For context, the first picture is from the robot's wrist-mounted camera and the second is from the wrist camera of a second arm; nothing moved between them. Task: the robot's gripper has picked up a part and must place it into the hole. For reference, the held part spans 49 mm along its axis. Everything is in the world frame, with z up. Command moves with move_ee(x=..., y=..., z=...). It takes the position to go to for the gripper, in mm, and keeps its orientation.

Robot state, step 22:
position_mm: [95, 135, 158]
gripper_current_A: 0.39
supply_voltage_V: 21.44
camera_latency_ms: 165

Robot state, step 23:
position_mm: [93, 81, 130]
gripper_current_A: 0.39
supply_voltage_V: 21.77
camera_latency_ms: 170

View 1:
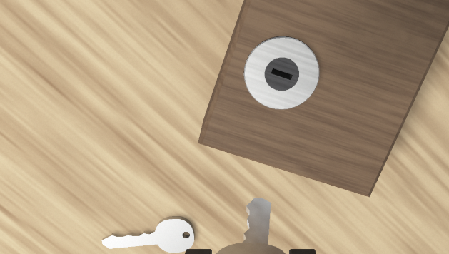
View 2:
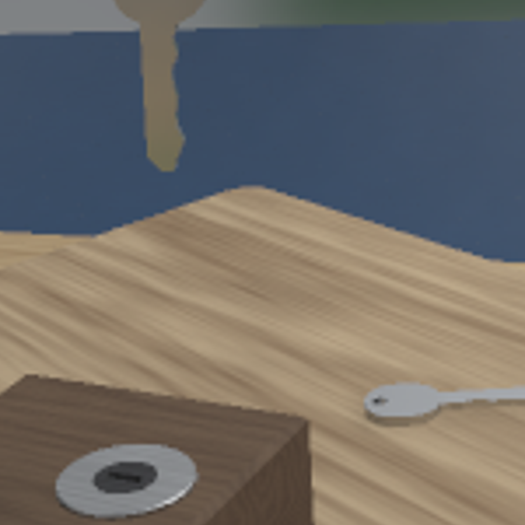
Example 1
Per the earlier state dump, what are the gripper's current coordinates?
[93, 81, 130]
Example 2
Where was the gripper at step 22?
[95, 135, 158]
